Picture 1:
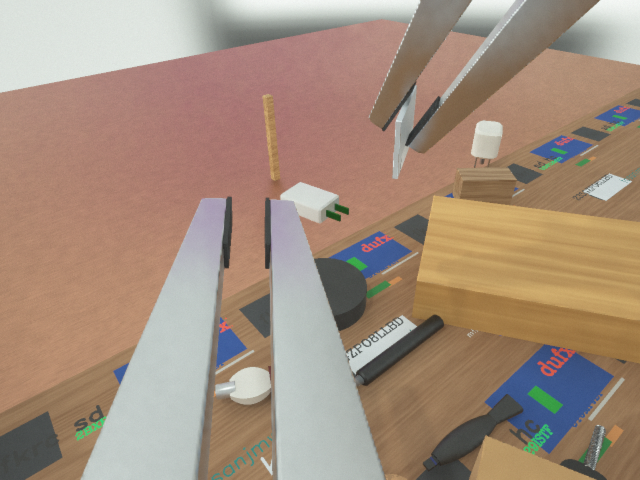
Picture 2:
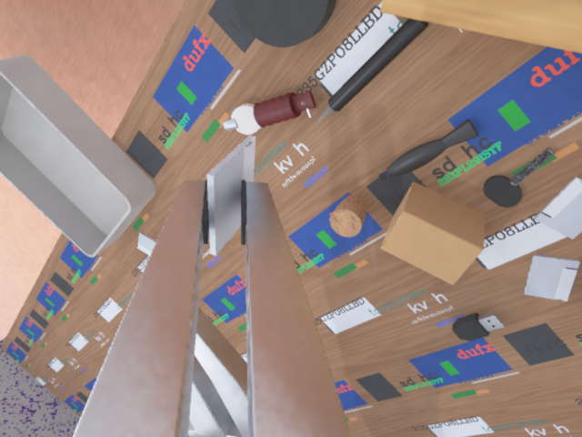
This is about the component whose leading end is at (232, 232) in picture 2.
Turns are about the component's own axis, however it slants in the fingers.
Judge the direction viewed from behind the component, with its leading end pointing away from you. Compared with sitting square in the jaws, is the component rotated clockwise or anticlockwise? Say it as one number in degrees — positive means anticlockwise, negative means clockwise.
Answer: -30
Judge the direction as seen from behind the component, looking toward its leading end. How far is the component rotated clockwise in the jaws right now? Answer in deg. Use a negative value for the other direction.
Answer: 30
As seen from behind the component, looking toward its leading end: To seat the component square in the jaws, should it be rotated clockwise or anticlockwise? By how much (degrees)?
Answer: anticlockwise, 30°
